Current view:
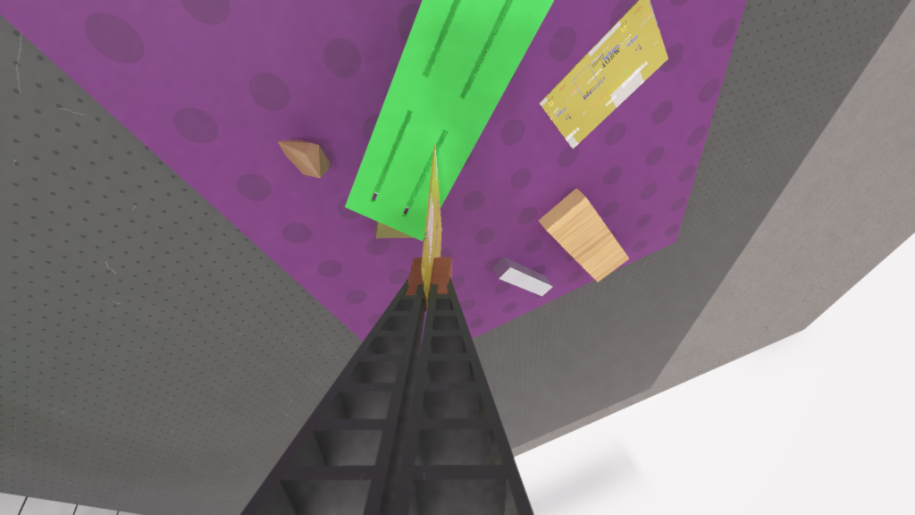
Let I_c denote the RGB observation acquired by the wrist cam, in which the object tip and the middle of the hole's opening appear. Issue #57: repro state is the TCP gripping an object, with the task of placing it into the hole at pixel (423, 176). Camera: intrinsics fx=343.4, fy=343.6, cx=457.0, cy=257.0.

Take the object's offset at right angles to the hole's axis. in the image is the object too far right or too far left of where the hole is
too far right

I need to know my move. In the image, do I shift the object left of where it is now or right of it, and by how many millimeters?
Left of it, 9.4 mm

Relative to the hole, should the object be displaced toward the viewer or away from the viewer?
Toward the viewer

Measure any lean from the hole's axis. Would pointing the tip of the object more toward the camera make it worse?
Yes

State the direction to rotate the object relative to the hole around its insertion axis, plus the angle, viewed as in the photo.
clockwise, 29°

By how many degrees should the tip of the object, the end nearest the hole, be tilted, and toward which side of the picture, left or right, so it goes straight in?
3° to the right
